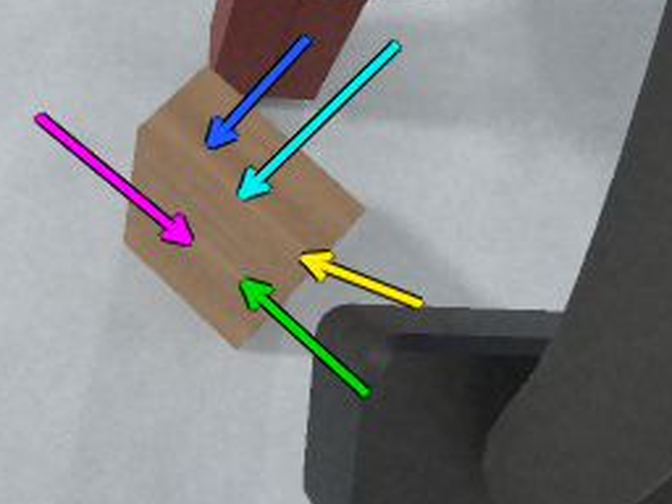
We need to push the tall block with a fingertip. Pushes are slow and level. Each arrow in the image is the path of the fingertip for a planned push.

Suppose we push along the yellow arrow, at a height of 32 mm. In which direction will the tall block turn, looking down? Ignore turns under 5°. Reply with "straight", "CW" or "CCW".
straight
